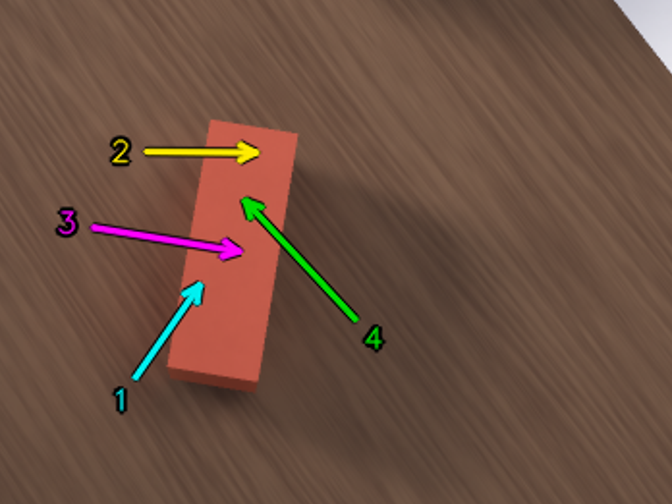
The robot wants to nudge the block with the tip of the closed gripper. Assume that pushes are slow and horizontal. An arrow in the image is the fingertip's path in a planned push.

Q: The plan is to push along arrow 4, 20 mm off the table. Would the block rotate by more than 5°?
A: Yes
